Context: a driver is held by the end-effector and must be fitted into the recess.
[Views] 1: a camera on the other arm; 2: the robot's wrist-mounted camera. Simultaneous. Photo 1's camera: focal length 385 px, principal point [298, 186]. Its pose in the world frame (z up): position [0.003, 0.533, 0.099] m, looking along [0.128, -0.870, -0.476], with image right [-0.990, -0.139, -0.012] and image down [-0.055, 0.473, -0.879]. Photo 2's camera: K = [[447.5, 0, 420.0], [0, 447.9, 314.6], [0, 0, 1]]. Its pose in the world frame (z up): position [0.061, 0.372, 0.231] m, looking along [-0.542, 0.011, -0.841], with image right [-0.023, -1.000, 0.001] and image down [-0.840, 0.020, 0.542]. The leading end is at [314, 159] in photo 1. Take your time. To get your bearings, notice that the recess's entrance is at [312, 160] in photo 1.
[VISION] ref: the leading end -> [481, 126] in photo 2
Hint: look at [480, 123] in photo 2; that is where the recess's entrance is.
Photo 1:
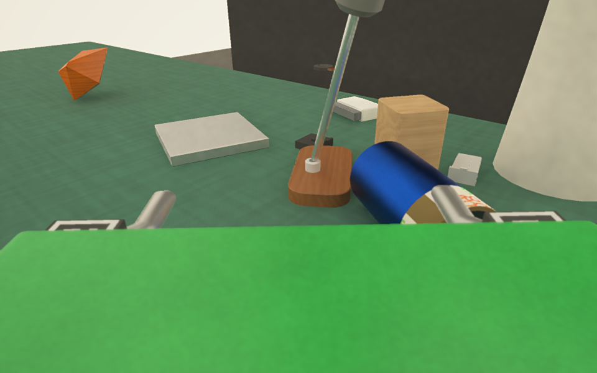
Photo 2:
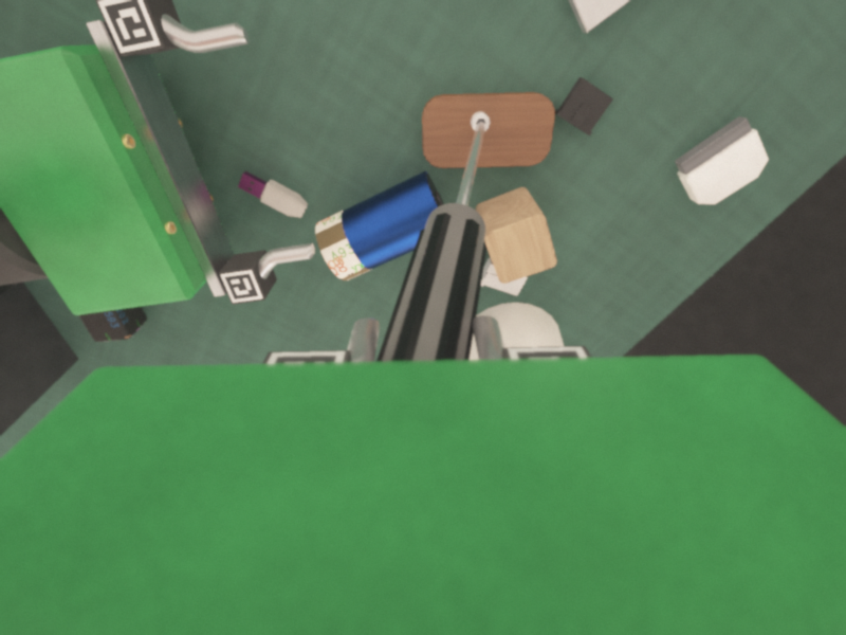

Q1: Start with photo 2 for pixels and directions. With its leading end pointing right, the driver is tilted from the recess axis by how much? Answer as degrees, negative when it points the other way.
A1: 11

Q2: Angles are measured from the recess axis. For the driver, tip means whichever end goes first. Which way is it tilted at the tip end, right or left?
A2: right

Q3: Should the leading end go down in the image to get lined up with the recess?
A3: No

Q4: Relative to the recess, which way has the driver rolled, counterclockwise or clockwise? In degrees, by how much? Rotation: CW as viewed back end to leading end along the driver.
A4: Clockwise, 18 deg

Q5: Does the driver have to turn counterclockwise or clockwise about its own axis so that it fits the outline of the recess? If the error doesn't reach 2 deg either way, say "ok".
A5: Counterclockwise

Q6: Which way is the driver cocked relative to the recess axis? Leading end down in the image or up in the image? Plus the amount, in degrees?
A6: Up, 13 deg

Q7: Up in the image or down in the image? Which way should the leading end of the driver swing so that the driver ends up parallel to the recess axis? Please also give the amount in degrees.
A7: Down, 13 deg
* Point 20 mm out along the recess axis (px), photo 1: [313, 125]
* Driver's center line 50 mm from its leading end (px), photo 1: [338, 73]
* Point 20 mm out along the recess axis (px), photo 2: [486, 132]
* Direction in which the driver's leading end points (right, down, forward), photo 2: [0.20, -0.71, 0.68]
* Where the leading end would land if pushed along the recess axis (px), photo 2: [481, 125]
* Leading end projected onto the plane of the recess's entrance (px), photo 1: [314, 160]
